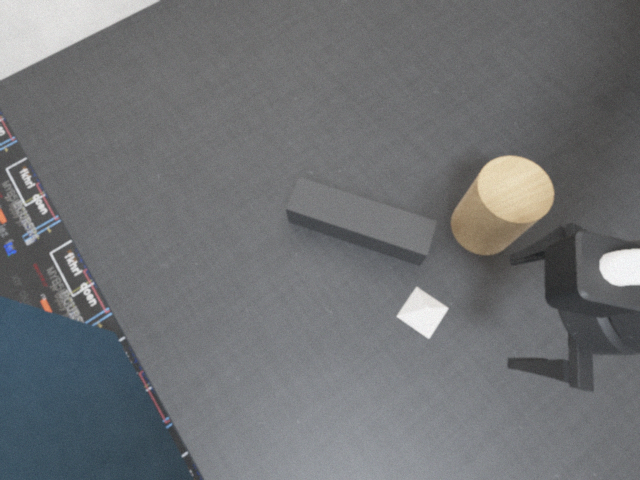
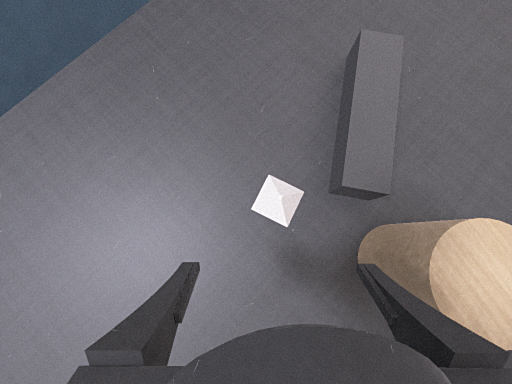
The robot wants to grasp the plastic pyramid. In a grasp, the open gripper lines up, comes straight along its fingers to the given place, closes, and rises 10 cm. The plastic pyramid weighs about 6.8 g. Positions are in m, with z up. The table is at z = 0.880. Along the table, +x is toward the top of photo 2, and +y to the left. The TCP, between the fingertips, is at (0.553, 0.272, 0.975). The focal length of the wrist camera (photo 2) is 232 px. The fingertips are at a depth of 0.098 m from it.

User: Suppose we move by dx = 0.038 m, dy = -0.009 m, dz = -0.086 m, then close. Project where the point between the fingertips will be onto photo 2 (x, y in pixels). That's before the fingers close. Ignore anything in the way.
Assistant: (277, 202)

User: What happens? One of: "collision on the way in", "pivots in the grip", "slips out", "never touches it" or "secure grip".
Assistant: slips out
